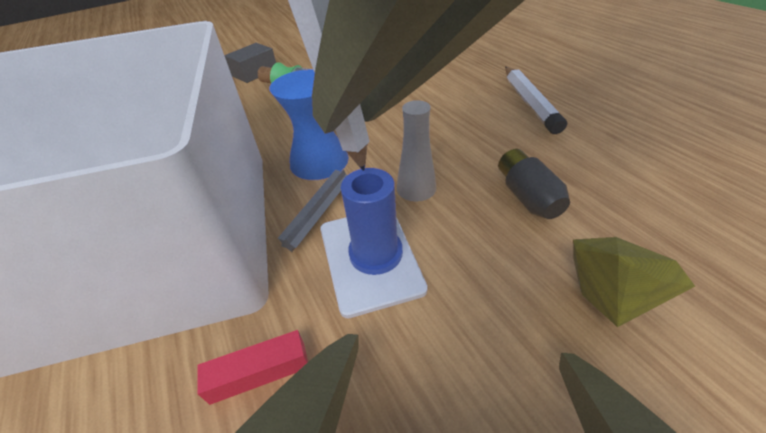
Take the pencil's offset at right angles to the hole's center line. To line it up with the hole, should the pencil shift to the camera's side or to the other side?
the camera's side
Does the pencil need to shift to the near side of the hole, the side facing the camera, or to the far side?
near
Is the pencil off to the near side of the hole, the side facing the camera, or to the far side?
far
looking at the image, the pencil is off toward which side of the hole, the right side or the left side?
the left side
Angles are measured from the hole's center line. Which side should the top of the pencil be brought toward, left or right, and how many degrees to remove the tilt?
Right, 6.2°
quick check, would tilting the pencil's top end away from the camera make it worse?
no
